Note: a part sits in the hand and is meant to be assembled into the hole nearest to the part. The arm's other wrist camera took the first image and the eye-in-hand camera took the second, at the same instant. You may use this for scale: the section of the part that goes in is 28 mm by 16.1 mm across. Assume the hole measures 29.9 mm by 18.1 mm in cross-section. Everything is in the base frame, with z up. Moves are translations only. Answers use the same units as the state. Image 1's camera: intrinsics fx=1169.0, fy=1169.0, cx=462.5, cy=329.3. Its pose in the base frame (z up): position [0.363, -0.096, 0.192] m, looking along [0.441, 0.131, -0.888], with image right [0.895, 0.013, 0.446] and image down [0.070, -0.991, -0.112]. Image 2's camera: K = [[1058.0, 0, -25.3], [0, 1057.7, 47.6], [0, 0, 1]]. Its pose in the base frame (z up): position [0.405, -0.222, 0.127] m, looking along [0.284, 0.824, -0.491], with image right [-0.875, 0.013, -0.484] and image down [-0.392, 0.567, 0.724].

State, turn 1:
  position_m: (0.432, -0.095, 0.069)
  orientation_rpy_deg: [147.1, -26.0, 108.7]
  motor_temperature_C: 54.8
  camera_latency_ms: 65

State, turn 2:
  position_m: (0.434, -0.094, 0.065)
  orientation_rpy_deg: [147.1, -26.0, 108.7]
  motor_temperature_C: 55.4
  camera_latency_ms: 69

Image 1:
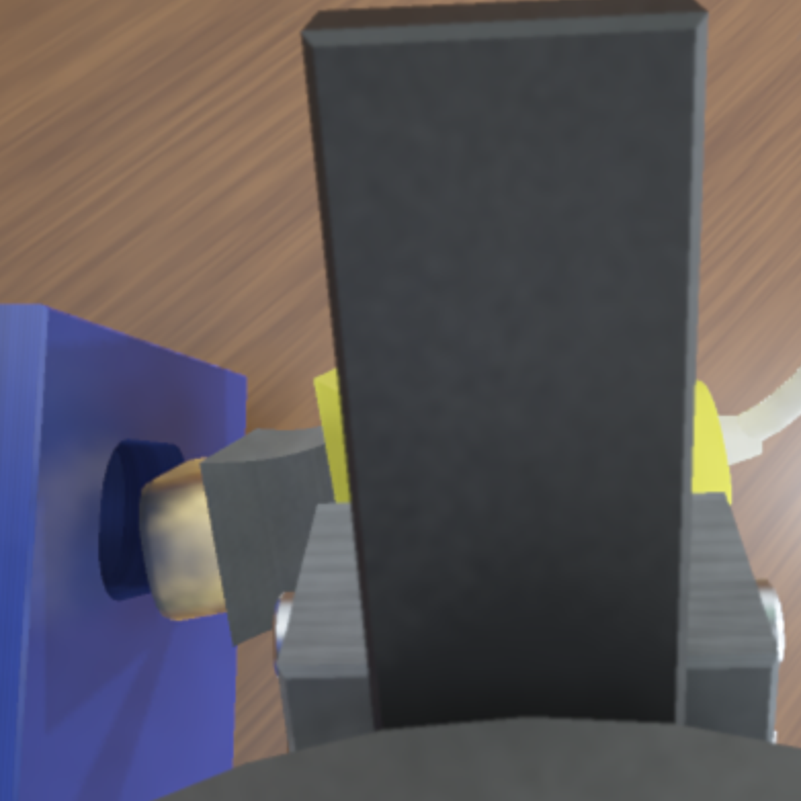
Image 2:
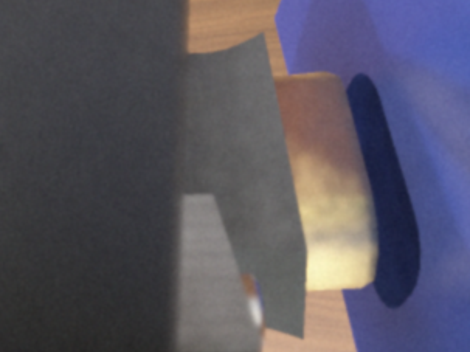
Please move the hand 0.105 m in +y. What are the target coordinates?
(0.434, 0.011, 0.065)

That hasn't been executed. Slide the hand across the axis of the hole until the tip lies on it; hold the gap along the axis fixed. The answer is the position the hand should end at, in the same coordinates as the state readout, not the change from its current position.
(0.434, -0.092, 0.066)

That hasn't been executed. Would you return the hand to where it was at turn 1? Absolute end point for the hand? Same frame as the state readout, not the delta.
(0.432, -0.095, 0.069)

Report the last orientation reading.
[147.1, -26.0, 108.7]
